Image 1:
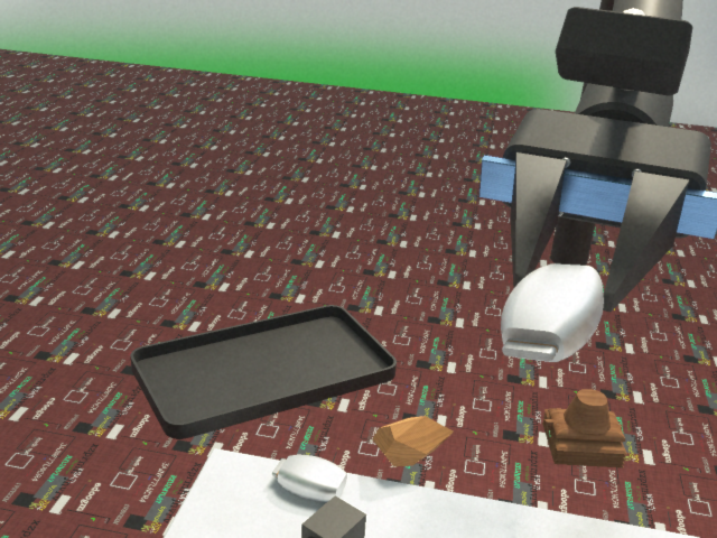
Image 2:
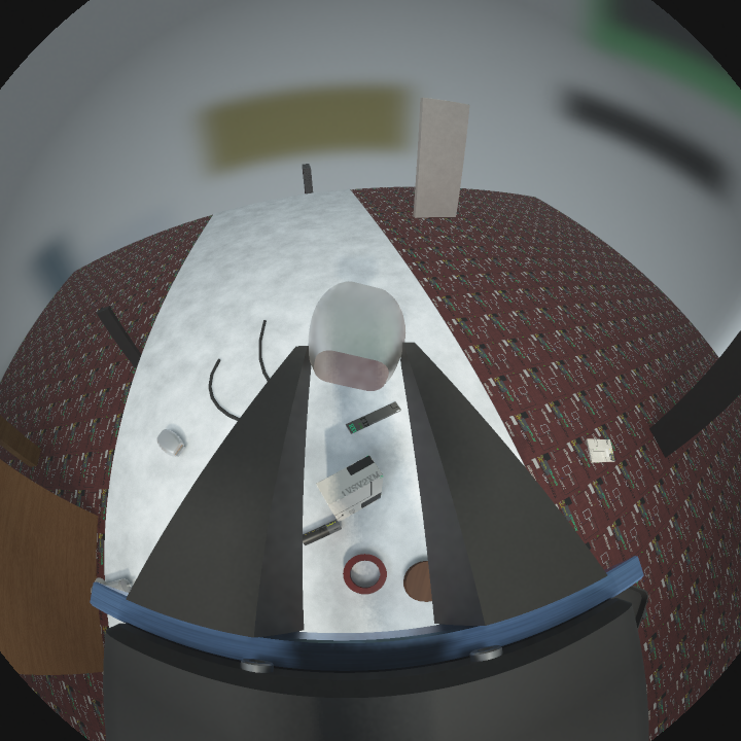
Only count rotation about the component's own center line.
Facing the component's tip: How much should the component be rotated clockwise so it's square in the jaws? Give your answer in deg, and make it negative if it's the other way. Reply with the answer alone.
14
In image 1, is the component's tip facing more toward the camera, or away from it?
Toward
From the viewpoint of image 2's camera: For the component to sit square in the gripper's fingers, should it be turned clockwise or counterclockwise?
Counterclockwise
